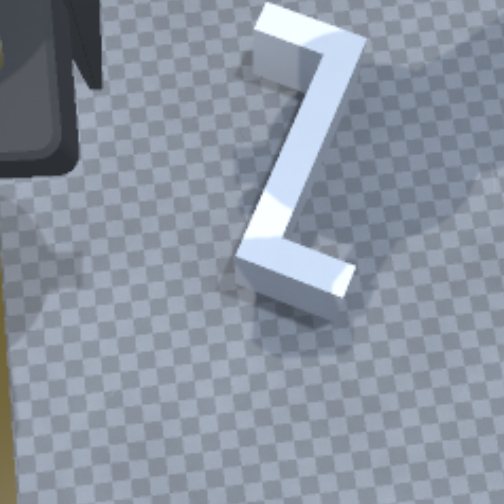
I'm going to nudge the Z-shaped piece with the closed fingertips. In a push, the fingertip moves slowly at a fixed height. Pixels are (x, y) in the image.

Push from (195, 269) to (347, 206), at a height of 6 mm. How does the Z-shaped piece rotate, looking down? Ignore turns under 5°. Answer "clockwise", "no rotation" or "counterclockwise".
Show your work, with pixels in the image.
In the image, it goes mostly right.
The center of mass is at (300, 162). Projected to the push's height, it's at (298, 174).
The push's line passes below the center of mass.
Pushing right, below the center of mass, turns it counterclockwise.
Answer: counterclockwise
